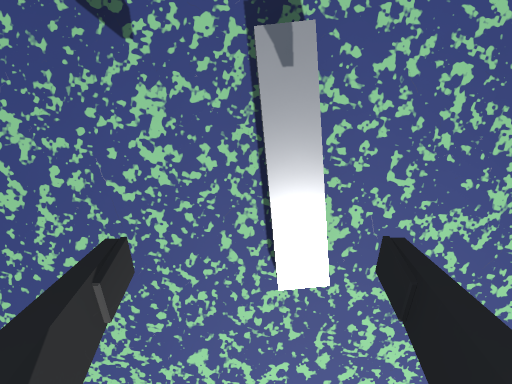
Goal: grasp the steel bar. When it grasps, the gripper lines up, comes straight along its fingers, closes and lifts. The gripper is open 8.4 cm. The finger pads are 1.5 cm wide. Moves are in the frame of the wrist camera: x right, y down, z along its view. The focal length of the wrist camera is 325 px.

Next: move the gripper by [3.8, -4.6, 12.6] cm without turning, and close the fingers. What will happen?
It's held firmly, and lifts cleanly.

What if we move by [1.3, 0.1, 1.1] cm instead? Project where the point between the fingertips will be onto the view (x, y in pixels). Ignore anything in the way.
[290, 250]

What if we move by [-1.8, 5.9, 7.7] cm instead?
[224, 331]
